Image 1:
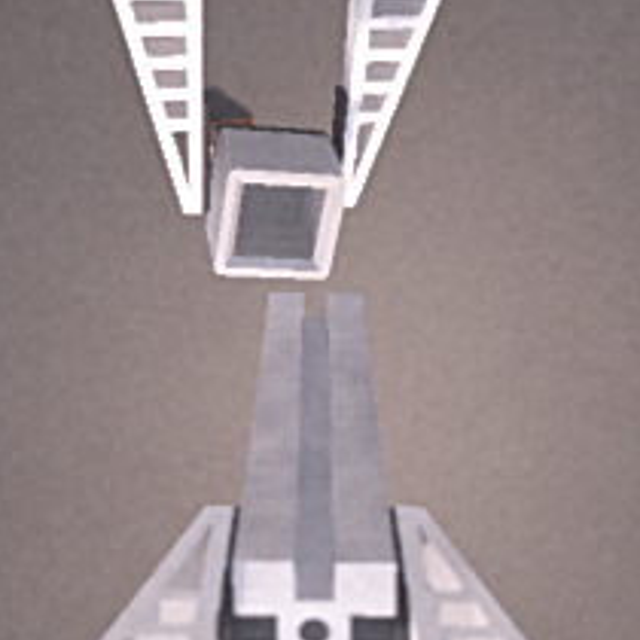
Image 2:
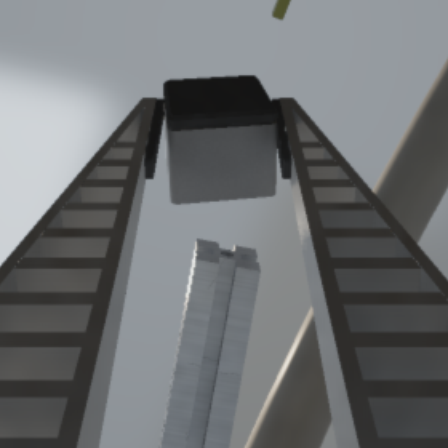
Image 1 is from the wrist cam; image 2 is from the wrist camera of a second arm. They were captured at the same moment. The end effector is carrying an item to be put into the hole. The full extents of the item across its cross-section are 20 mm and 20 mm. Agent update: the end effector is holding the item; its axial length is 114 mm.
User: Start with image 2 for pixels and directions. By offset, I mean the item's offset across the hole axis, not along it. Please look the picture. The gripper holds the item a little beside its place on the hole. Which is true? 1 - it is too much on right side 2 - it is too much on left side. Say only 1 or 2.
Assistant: 1

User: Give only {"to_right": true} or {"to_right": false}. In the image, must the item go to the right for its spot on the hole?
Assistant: {"to_right": false}

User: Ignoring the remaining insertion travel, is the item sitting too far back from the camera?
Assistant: Yes.

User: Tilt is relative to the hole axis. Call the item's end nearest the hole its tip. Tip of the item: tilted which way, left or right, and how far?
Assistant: 11° to the right

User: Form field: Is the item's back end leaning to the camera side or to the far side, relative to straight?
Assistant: The back end leans 18° to the camera side.

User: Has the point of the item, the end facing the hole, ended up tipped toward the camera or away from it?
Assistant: Away from it
